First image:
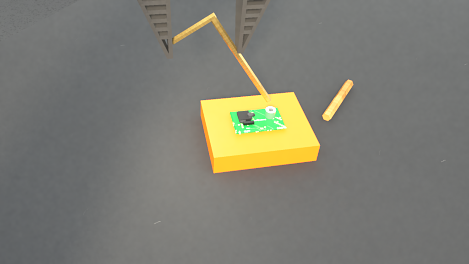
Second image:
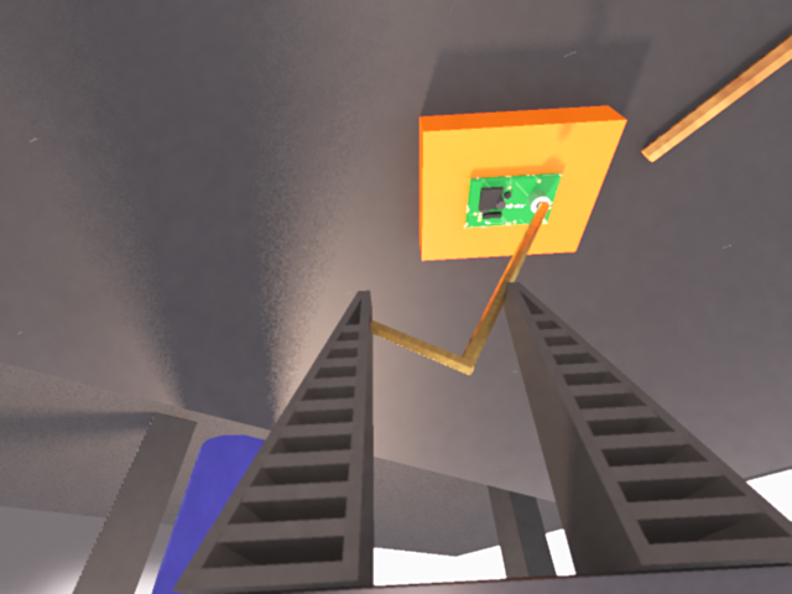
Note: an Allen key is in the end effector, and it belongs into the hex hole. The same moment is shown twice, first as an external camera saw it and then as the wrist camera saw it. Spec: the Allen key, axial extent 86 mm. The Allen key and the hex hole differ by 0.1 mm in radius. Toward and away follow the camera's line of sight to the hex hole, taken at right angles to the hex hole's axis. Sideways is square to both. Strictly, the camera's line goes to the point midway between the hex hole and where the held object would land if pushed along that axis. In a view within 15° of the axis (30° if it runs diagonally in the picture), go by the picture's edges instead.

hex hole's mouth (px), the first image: [270, 109]
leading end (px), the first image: [268, 100]
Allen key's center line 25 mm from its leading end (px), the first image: [254, 79]
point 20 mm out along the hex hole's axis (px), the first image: [273, 88]
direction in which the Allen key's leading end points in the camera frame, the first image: [0.47, 0.55, 0.69]
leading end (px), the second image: [544, 204]
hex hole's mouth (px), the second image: [540, 205]
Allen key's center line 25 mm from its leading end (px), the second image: [527, 240]
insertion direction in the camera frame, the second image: [-0.04, -0.71, 0.70]
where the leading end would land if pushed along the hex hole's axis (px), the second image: [540, 197]
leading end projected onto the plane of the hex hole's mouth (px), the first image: [268, 106]
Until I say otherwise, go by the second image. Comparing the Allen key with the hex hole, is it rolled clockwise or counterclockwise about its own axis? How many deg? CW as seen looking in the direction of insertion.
Hard to tell from this view: probably between 19° clockwise and 18° counterclockwise. I'd look again from closer, or from another side.
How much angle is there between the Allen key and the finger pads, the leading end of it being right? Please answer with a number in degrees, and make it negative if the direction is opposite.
31
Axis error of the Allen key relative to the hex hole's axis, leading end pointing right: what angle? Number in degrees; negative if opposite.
26
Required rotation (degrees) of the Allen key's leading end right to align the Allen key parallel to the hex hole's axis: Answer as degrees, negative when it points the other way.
-26
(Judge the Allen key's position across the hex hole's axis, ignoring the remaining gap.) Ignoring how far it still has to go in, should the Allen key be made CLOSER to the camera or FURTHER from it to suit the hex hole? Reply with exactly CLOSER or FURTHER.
FURTHER
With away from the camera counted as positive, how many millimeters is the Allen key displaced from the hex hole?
-3.6 mm
